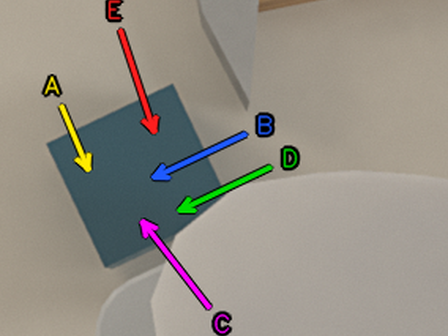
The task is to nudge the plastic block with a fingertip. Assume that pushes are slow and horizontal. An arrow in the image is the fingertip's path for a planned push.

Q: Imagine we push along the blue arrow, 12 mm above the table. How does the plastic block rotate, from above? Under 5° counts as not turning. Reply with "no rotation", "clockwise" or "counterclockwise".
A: no rotation

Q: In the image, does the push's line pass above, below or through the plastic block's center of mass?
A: Through it

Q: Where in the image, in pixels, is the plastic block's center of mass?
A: (141, 180)

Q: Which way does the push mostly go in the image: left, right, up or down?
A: left
